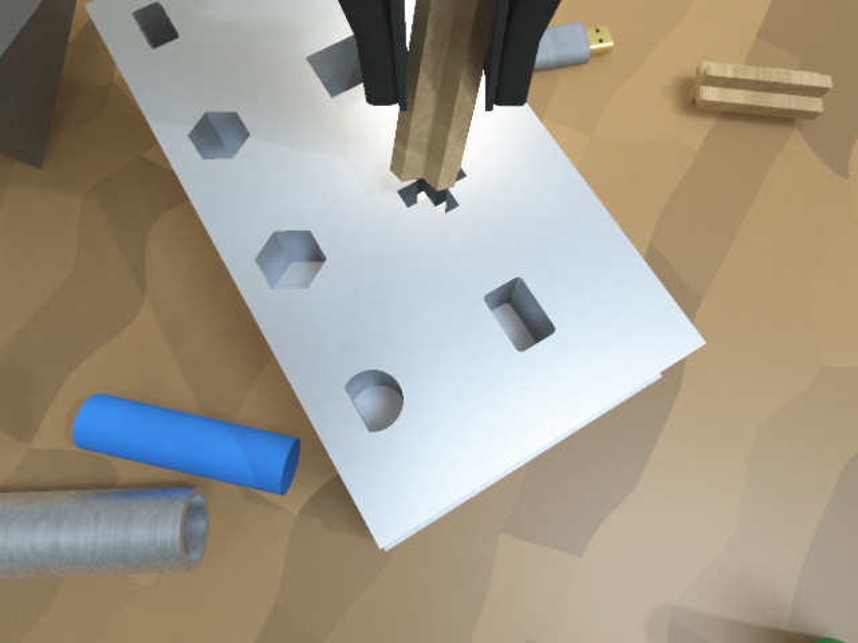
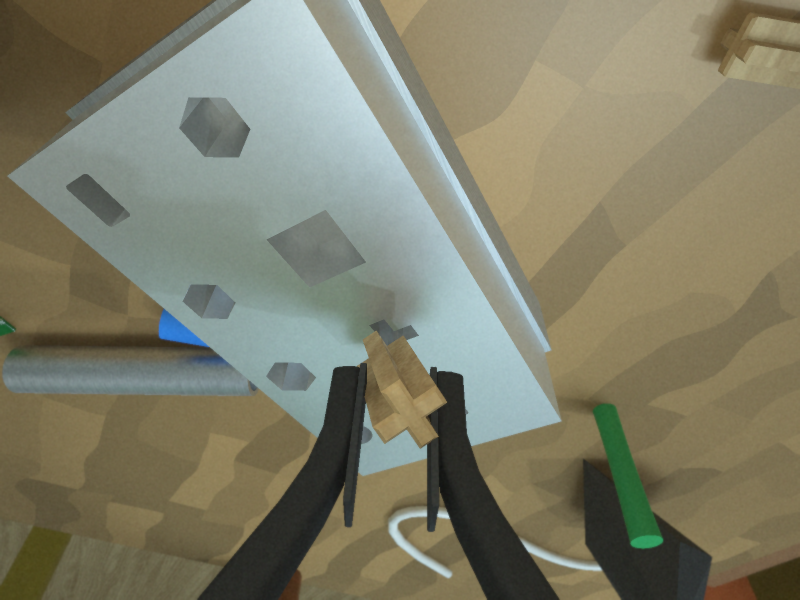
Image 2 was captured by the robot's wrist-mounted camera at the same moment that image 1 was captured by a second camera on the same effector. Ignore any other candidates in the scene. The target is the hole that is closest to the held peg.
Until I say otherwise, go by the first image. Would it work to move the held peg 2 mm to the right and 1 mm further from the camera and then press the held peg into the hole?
Not yet. Swing the held peg's tail end 9° to the left and 32° nearer to the camera, pivoting on its leading end. Then make that move, and push it straight in.
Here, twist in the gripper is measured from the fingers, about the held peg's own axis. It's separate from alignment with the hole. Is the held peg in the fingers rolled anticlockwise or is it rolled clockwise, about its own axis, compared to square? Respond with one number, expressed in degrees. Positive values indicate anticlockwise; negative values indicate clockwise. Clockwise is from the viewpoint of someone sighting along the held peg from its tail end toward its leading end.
+35
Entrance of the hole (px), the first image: (432, 183)
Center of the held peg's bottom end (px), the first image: (424, 173)
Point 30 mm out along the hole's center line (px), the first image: (434, 102)
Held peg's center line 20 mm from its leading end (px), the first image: (442, 84)
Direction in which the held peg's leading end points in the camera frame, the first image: [-0.18, 0.73, 0.66]
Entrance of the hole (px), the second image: (390, 339)
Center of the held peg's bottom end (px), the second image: (384, 356)
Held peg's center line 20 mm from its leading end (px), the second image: (394, 380)
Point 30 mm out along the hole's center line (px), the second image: (386, 427)
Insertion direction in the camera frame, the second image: [0.02, -0.67, 0.74]
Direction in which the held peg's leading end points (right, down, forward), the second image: [-0.16, -0.19, 0.97]
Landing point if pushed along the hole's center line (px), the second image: (384, 341)
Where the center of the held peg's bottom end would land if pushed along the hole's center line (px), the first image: (424, 186)
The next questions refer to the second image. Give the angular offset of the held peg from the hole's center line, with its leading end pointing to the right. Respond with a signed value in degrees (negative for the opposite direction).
-9
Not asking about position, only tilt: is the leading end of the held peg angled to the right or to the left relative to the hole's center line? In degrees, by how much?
9° left
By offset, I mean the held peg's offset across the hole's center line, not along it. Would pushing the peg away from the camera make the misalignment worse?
Yes
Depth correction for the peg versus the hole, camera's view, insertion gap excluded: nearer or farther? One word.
nearer
